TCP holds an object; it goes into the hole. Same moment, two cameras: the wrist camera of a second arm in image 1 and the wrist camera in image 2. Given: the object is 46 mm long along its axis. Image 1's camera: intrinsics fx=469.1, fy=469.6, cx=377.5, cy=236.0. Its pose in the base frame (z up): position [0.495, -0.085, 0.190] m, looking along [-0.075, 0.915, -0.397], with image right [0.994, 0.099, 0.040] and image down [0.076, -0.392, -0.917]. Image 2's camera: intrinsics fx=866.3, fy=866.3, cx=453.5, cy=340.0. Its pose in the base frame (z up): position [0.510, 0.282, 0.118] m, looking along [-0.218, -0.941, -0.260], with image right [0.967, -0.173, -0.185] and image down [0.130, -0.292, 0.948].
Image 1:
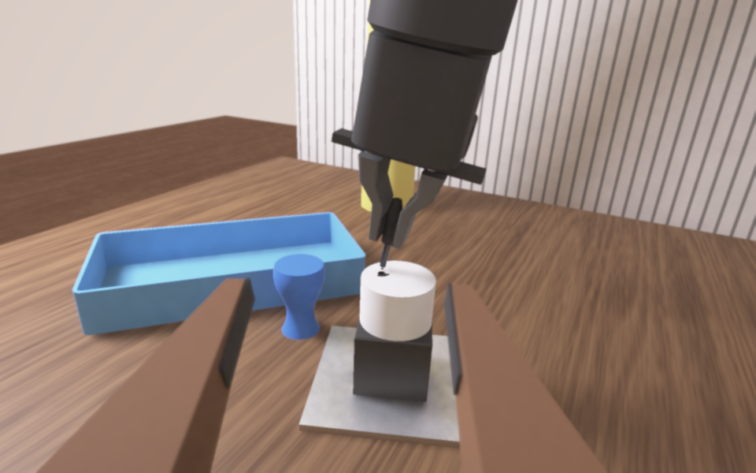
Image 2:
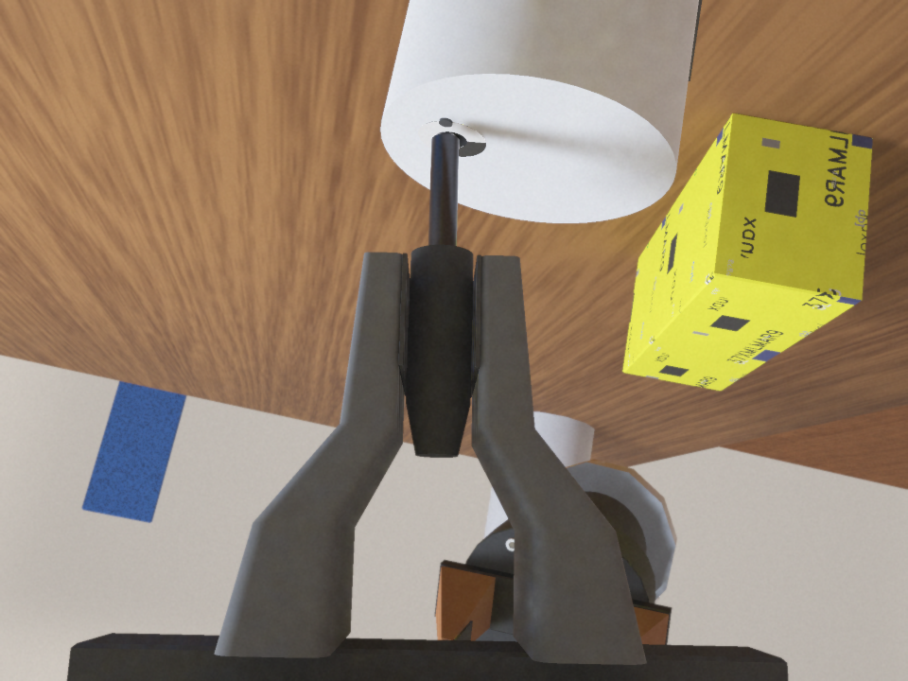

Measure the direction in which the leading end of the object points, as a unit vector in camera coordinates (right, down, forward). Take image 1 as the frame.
[-0.18, 0.87, 0.47]

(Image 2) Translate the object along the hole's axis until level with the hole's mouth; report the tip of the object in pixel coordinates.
[448, 123]

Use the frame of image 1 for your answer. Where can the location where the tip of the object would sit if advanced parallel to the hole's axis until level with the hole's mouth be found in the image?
[382, 269]

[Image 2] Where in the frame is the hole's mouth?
[452, 139]

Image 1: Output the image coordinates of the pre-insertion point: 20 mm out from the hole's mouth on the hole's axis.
[382, 243]

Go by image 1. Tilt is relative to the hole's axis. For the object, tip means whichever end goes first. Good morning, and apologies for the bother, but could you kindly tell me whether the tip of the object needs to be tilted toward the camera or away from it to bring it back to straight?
Toward

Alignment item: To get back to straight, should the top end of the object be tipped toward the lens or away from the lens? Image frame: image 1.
The top end should be tipped 5° away from the lens.

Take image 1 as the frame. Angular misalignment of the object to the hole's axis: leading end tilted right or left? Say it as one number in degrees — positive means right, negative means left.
-9

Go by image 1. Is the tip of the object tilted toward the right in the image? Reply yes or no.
no

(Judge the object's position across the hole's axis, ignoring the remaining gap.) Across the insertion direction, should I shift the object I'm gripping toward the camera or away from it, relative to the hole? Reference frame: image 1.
I should shift it toward the camera.

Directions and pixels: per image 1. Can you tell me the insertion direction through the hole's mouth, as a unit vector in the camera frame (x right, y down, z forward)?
[-0.04, 0.92, 0.40]

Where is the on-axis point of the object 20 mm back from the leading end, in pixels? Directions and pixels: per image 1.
[388, 238]

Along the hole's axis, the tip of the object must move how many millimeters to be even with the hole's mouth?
2.1 mm

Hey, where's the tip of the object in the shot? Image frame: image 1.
[382, 266]

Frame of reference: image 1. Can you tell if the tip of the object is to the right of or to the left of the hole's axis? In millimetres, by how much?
0.5 mm right

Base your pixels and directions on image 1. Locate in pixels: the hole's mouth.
[381, 272]

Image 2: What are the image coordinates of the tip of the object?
[445, 136]

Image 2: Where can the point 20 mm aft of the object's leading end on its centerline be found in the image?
[441, 268]

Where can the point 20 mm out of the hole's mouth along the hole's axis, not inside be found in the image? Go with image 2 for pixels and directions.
[426, 262]
